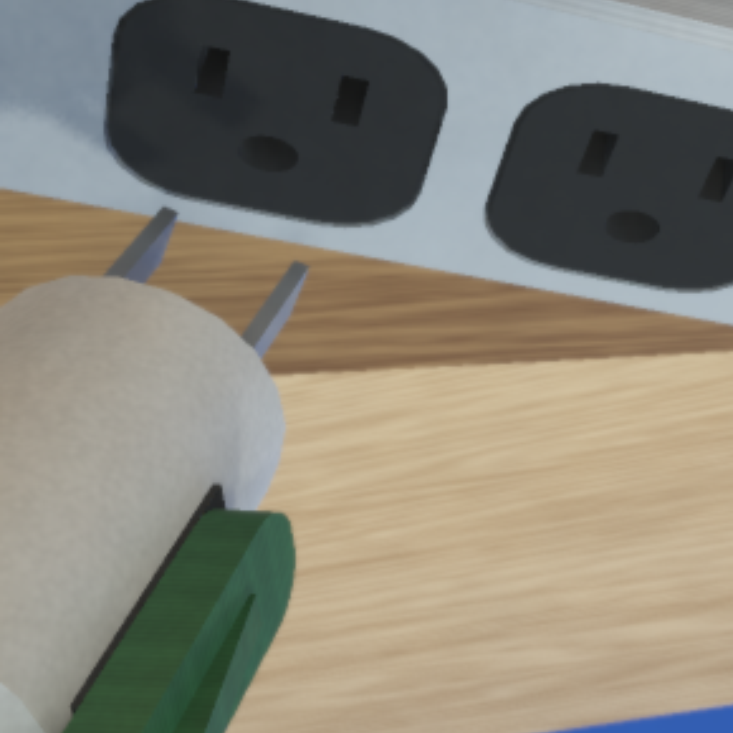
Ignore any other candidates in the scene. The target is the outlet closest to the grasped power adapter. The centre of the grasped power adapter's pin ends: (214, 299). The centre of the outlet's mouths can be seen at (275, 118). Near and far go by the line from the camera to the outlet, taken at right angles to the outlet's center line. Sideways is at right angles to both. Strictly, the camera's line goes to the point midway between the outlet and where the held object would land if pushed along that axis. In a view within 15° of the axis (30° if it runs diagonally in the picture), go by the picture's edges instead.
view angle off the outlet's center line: 53°
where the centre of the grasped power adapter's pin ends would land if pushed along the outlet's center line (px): (252, 172)
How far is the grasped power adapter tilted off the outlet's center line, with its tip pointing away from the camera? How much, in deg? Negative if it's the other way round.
19
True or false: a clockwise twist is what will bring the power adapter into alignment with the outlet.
False
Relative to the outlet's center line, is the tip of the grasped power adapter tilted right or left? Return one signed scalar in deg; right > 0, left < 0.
13
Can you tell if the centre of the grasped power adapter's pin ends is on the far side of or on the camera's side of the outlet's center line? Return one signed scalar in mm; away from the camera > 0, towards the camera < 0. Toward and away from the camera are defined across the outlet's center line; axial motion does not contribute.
9.4
